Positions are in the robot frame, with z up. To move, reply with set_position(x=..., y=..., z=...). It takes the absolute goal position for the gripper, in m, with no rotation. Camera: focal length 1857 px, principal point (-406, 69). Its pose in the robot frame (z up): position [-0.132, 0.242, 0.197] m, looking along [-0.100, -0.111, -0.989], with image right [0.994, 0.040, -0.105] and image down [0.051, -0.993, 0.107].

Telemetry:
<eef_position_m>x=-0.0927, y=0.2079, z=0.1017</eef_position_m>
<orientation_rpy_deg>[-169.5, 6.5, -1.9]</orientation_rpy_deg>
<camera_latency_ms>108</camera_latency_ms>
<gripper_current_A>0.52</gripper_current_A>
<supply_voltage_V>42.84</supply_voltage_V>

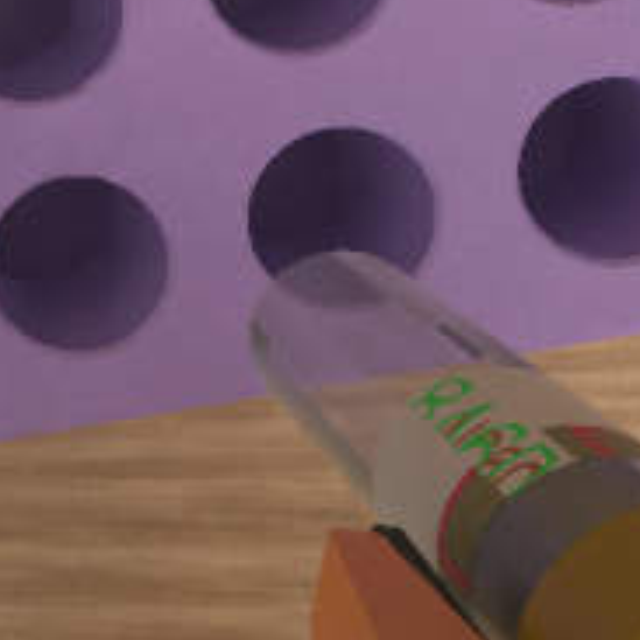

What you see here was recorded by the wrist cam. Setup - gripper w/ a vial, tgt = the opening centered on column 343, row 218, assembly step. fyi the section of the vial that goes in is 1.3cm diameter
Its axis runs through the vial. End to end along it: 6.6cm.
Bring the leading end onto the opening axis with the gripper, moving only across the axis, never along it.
set_position(x=-0.0849, y=0.2120, z=0.1017)
